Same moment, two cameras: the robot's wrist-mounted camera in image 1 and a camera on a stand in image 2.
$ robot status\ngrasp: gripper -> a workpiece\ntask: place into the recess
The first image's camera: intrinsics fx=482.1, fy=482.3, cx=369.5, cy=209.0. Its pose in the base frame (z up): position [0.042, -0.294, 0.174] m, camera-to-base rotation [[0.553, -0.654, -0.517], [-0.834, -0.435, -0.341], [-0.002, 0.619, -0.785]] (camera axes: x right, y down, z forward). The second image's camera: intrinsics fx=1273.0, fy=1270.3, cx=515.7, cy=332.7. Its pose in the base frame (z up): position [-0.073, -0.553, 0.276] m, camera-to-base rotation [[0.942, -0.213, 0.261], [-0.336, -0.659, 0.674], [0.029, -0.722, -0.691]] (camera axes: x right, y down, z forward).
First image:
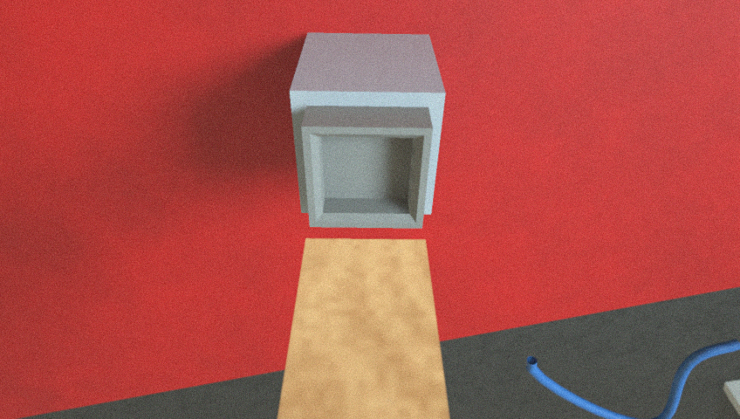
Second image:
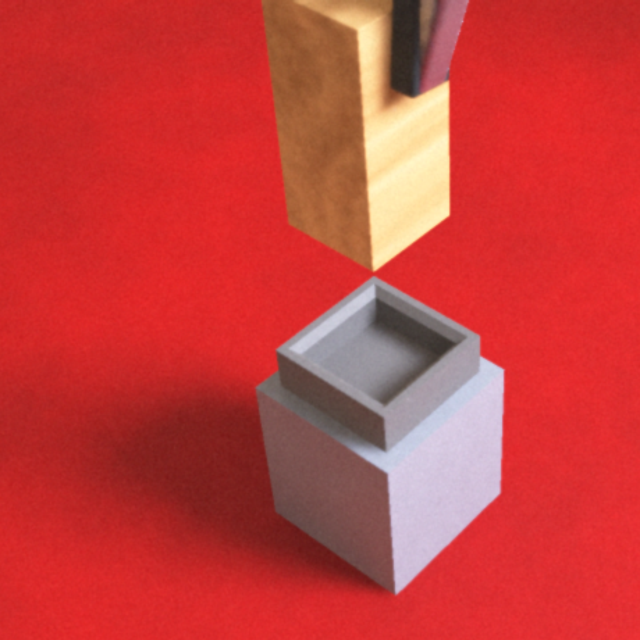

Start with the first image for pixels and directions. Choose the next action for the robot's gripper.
It's lined up and straight, so push it straight in.
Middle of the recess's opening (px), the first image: (366, 181)
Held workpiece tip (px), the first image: (365, 280)
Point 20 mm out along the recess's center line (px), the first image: (365, 226)
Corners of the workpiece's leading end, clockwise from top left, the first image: (305, 238), (425, 239), (416, 316), (312, 315)
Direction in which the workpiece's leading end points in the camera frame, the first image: [0.00, -0.62, 0.78]
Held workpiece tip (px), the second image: (369, 219)
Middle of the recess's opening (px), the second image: (378, 342)
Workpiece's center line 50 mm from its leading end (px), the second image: (356, 17)
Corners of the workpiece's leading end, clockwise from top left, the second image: (288, 224), (366, 171), (449, 215), (373, 272)
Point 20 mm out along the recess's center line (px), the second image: (374, 280)
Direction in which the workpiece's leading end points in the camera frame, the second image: [-0.03, 0.72, 0.69]
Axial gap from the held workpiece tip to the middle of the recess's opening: 38 mm
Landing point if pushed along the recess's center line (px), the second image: (377, 343)
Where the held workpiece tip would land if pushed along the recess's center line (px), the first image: (366, 182)
